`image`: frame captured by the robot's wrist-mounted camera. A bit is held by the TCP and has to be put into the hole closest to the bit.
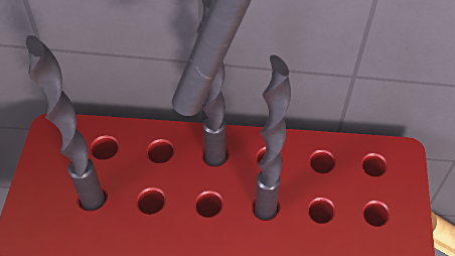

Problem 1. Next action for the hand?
Swing the bit's back end 16.9° left, pivoting on its leading end. Shift the bit 3 mm right and 3 mm to the far side. Then guide it straight in.
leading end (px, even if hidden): [185, 105]
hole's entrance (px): [209, 204]
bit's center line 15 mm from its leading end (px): [210, 49]
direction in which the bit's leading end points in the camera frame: [-0.41, 0.59, 0.70]
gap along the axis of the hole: 43 mm
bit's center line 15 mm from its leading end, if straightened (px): [180, 48]
